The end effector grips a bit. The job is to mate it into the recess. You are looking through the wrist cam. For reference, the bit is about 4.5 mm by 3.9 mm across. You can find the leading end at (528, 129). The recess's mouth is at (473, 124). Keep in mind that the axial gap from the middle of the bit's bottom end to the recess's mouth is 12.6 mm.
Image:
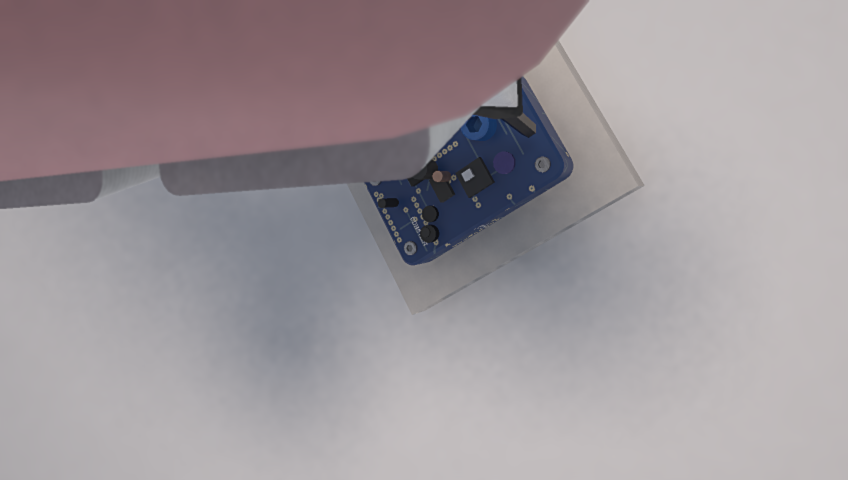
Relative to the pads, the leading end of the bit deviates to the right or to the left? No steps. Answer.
Left
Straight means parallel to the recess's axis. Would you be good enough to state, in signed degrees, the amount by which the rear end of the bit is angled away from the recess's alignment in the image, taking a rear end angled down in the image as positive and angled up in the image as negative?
-7°
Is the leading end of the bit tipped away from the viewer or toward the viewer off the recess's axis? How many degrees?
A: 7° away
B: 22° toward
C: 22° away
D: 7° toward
A
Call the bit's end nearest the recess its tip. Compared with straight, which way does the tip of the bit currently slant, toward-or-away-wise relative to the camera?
Away from the camera
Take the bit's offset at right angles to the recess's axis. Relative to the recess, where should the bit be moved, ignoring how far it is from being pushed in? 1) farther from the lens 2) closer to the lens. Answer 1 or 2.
1
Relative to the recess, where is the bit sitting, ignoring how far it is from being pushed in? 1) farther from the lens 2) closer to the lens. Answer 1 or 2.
2
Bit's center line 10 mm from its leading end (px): (520, 122)
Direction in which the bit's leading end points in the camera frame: [0.35, 0.02, 0.94]
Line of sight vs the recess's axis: 25°
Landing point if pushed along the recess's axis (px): (544, 132)
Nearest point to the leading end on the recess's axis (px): (455, 120)
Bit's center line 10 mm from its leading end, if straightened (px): (514, 126)
